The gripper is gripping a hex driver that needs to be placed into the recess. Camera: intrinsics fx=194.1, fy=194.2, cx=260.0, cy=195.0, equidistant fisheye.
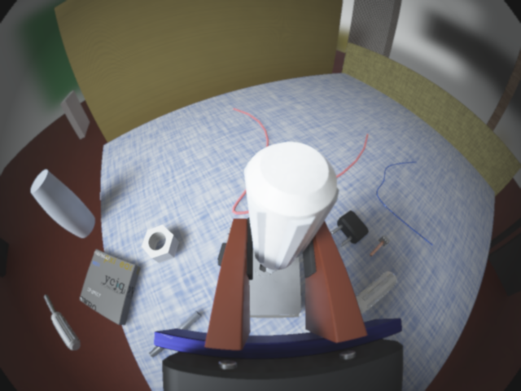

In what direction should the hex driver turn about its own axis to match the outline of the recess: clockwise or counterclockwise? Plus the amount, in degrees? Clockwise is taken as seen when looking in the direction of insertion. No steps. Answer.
Clockwise, 2 degrees

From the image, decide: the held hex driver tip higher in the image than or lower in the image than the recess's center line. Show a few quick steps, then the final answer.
Leading end at [271, 268], recess at [264, 267]
Gap along the axis ≈ 19.0 mm
Pushed straight in, it lands at [270, 273]
Its miss has a component of 6.7 px down in the image
Scale that way ≈ 1.16 px/mm
Offset = 6.7 / 1.16 = 5.8 mm
Answer: Lower

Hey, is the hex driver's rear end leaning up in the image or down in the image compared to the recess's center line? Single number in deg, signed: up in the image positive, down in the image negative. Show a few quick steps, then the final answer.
Leading end at [271, 268]
50 mm back along its center line: [276, 248]
If it were straight, that would be at [276, 242]
The difference has a component of 6.0 px down in the image
At about 1.89 px/mm, that's 6.0 / 1.89 = 3.2 mm
Its rear end leans asin(3.2 / 50) = 4° that way, so its leading end points up in the image
Answer: -4
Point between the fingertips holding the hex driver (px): [277, 223]
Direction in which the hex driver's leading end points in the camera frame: [0.01, 0.53, 0.85]
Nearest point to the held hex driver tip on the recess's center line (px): [264, 260]
